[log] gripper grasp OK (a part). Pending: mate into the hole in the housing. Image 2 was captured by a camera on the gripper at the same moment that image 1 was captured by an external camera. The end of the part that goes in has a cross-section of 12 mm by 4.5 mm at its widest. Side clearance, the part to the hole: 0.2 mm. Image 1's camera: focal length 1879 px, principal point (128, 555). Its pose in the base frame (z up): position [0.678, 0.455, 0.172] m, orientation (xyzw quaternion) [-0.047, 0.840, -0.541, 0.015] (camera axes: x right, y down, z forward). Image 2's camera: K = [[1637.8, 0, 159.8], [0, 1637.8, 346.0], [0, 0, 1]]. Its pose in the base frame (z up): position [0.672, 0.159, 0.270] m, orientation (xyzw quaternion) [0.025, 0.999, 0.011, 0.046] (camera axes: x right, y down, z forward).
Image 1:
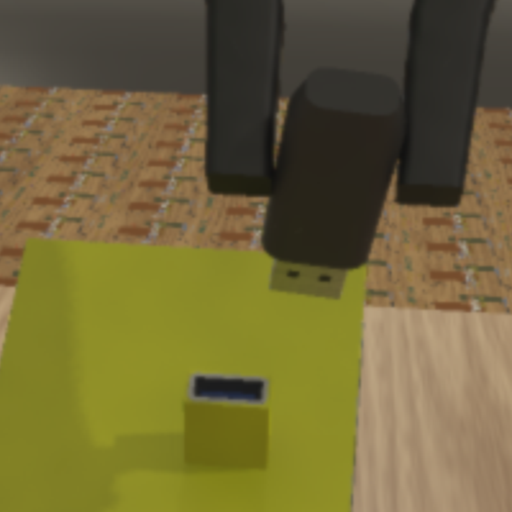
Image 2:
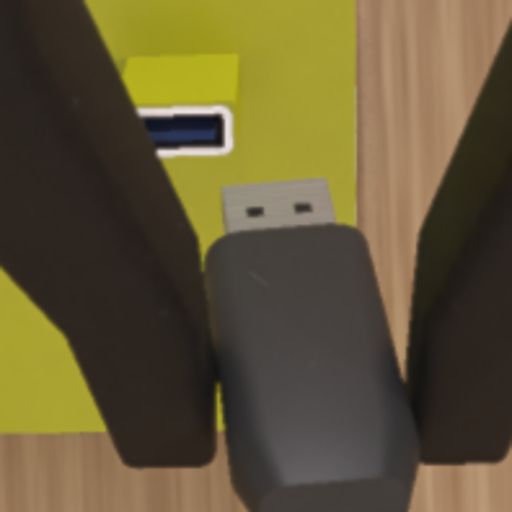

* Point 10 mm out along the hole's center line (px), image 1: (228, 350)
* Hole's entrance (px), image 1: (228, 388)
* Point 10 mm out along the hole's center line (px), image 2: (171, 163)
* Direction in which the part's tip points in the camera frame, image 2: [-0.06, -0.64, 0.76]
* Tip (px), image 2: (273, 196)
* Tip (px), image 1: (305, 284)
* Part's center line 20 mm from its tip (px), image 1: (322, 213)
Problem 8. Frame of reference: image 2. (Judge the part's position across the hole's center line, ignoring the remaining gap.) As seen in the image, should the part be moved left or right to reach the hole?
Left
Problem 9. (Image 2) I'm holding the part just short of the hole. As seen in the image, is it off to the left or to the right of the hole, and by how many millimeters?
To the right, 12.3 mm
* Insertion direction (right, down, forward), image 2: [0.07, -0.50, 0.86]
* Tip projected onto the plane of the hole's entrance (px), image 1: (300, 384)
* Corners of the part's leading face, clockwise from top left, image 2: (220, 185), (326, 176), (326, 208), (221, 217)
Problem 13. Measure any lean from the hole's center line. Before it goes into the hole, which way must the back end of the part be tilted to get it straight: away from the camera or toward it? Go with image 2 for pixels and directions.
The back end must be tilted 9° toward the camera.
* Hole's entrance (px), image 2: (176, 131)
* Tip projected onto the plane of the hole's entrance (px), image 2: (275, 113)
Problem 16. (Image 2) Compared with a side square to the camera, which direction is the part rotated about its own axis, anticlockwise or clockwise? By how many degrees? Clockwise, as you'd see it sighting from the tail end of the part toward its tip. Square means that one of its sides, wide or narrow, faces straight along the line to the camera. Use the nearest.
Clockwise, 8 degrees
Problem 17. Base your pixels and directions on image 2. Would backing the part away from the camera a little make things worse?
No
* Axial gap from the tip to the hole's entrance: 25.0 mm
